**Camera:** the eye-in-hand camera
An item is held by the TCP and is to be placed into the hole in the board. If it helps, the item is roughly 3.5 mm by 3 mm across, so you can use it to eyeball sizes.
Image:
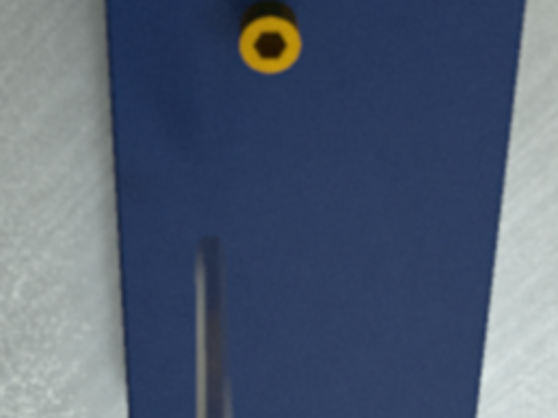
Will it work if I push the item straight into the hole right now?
Not yet. Shift the item 7.3 mm to the right and 23.3 mm nearer to the camera. Then guide it straight in.
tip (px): (210, 245)
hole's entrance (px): (270, 45)
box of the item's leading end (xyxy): [197, 235, 224, 256]
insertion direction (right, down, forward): [0.00, -0.51, 0.86]
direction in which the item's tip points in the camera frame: [-0.02, -0.52, 0.86]
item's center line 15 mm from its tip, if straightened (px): (210, 324)
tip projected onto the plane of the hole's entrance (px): (211, 224)
